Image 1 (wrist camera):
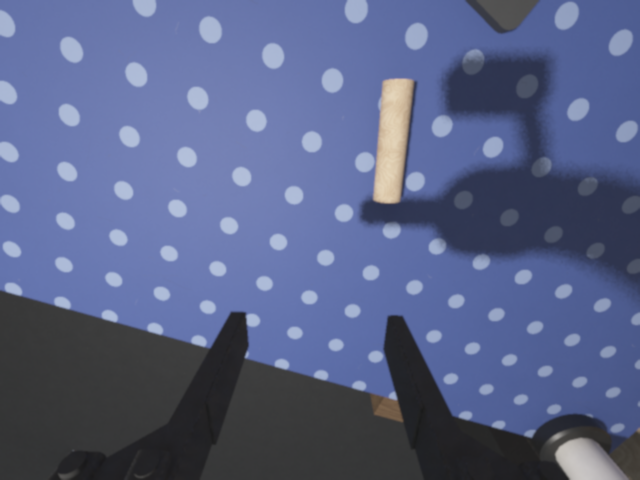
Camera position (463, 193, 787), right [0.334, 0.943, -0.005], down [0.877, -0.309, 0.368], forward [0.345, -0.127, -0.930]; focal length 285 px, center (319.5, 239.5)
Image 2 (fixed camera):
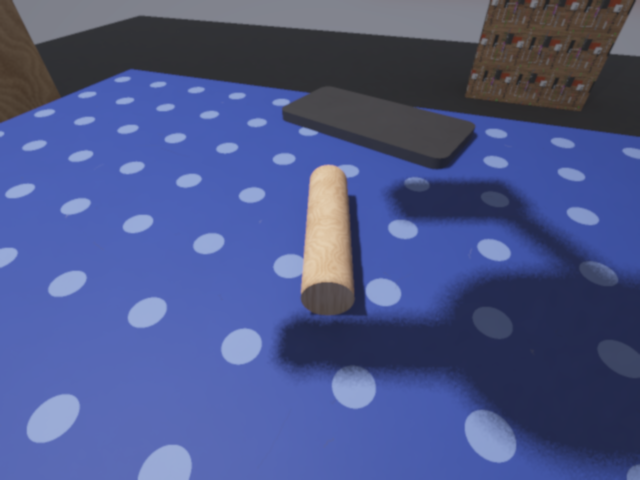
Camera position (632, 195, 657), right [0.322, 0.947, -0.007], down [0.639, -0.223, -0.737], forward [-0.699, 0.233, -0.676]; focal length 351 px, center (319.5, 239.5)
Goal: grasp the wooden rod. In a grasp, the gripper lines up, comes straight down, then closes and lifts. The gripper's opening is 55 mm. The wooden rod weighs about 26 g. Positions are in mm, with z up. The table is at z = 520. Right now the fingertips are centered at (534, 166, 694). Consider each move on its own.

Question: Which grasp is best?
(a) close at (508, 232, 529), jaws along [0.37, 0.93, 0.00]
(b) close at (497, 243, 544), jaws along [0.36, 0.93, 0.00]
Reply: (a)

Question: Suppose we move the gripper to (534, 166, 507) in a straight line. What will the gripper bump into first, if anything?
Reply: The table

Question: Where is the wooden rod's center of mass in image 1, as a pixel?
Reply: (392, 144)

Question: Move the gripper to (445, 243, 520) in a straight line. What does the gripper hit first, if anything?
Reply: The wooden rod

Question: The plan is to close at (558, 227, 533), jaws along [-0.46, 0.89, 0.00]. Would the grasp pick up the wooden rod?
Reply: No

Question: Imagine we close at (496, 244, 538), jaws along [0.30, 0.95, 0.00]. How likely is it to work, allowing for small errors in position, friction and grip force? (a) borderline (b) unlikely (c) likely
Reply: a

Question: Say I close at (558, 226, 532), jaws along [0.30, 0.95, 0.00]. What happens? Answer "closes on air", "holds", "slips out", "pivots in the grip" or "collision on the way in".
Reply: closes on air

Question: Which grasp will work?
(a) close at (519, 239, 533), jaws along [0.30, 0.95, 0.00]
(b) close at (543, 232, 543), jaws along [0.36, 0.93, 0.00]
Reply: (a)

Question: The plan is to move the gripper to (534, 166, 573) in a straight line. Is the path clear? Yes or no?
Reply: Yes
